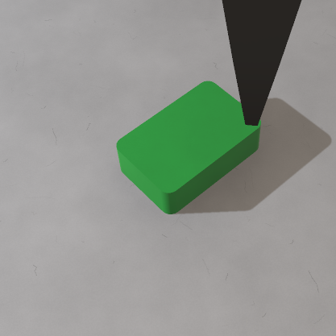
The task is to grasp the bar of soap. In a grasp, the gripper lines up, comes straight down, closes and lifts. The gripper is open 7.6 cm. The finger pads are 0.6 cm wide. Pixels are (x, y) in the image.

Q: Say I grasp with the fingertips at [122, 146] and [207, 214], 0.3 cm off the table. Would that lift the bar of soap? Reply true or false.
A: true
